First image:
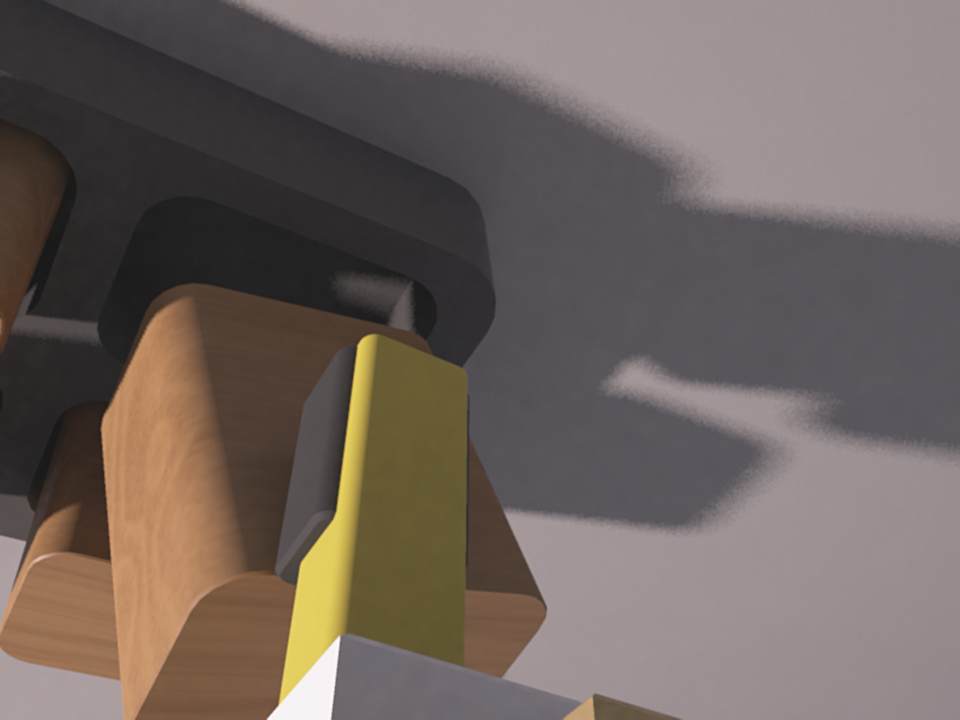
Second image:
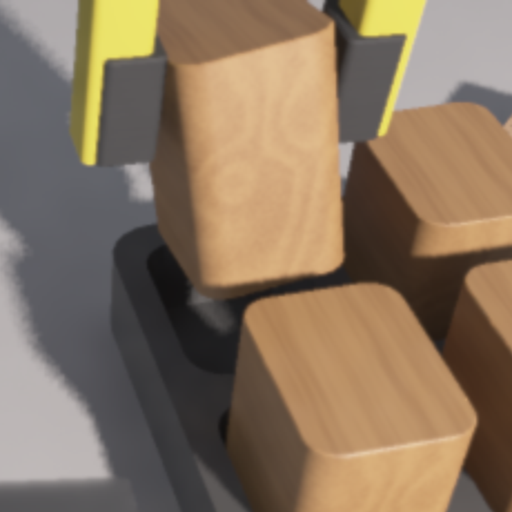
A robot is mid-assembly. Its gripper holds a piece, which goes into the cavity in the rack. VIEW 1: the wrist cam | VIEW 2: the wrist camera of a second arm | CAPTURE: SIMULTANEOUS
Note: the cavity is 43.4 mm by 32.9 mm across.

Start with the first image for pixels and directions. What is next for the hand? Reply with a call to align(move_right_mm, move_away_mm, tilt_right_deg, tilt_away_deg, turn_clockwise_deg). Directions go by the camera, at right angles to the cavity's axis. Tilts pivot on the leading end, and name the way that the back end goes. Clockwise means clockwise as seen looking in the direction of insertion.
align(-1.3, -0.5, -13, 4, 0)
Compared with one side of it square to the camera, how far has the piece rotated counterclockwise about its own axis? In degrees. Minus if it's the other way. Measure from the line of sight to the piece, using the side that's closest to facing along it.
-32
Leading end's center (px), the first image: (272, 391)
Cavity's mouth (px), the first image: (269, 324)
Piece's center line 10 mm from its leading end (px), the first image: (285, 442)
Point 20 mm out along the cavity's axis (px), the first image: (258, 425)
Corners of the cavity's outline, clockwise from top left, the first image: (155, 178), (456, 295), (358, 439), (83, 353)
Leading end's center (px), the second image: (246, 242)
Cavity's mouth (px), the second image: (241, 298)
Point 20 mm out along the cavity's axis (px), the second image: (252, 217)
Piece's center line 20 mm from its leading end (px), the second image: (237, 148)
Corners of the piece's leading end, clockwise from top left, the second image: (152, 221), (282, 186), (352, 266), (206, 306)
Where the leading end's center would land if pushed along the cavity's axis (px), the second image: (239, 294)
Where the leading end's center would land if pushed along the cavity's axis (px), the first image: (278, 328)
